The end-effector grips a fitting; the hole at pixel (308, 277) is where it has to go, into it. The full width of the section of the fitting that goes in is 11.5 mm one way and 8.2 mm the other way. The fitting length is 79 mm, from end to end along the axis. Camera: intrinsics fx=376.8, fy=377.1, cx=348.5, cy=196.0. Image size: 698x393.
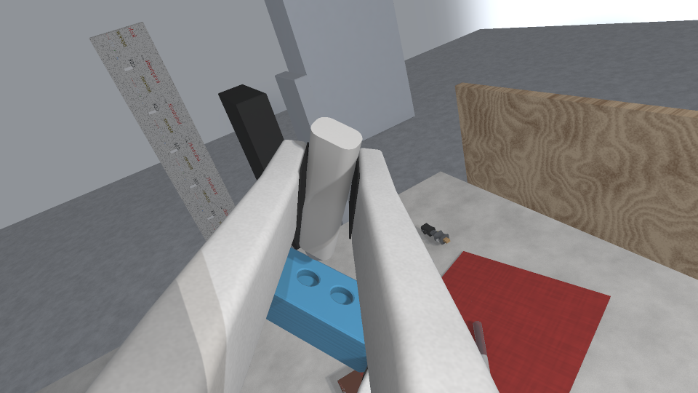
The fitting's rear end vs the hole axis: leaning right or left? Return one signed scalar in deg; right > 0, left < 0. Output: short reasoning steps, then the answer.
Leading end at (315, 252)
50 mm back along its center line: (326, 188)
If it were straight, that would be at (321, 176)
The difference has a component of 5.7 px right
At about 2.57 px/mm, that's 5.7 / 2.57 = 2.2 mm
Its rear end leans asin(2.2 / 50) = 3° that way, so its leading end points left
=> 3
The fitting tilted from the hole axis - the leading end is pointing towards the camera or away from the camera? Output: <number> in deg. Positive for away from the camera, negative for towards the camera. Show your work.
Leading end at (315, 252)
50 mm back along its center line: (326, 188)
If it were straight, that would be at (321, 176)
The difference has a component of 10.8 px towards the camera
At about 1.75 px/mm, that's 10.8 / 1.75 = 6.2 mm
Its rear end leans asin(6.2 / 50) = 7° that way, so its leading end points away from the camera
=> 7
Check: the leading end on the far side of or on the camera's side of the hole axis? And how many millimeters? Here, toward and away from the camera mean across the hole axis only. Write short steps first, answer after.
Leading end at (315, 252), hole at (308, 277)
Gap along the axis ≈ 12.4 mm
Pushed straight in, it lands at (314, 267)
Its miss has a component of 10.2 px away from the camera
Scale that way ≈ 1.69 px/mm
Offset = 10.2 / 1.69 = 6.0 mm
=> far side, 6.0 mm
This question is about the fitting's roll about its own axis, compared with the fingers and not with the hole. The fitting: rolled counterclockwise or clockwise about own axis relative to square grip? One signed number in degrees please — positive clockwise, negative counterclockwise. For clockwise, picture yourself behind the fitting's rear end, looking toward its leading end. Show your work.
Across its leading end, its midline runs from (306, 247) to (325, 257)
Square in the fingers, that would run from (304, 251) to (326, 253)
So it's rolled about 25° clockwise
=> 25
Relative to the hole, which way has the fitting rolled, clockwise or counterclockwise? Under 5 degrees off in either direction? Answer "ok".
ok
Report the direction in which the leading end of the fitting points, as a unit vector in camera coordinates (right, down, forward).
[-0.15, 0.61, 0.78]
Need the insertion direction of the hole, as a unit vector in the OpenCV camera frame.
[-0.11, 0.70, 0.70]
